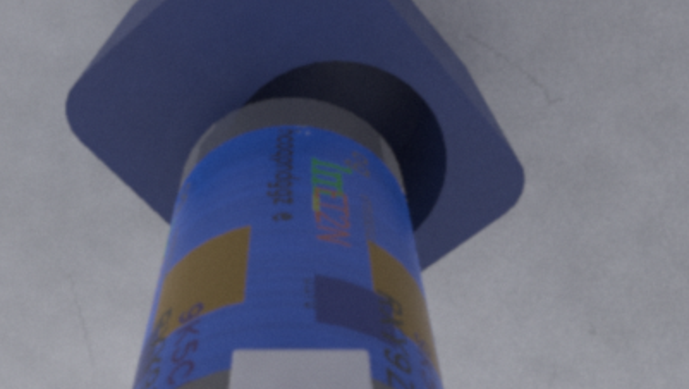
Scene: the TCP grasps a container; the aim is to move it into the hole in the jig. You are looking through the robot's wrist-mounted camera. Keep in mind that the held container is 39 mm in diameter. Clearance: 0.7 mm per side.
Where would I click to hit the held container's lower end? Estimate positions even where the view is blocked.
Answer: (292, 191)

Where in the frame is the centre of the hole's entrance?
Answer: (334, 167)

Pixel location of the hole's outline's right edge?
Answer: (446, 164)

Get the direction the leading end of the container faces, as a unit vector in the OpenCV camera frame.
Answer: [0.00, -0.52, 0.86]

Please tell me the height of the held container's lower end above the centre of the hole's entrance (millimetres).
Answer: 3.6 mm

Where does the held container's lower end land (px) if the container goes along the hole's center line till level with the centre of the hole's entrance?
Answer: (292, 182)

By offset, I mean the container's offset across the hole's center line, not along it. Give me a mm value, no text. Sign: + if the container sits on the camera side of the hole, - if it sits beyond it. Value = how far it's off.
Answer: -2.7

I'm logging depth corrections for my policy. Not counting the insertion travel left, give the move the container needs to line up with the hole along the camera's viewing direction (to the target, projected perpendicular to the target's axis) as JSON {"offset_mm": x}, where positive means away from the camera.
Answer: {"offset_mm": -2.7}

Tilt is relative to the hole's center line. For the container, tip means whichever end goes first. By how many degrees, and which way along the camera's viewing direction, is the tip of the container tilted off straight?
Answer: 5° toward the camera

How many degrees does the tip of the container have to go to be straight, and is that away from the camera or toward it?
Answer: 5°, away from the camera

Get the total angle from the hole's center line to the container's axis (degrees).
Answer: 5°
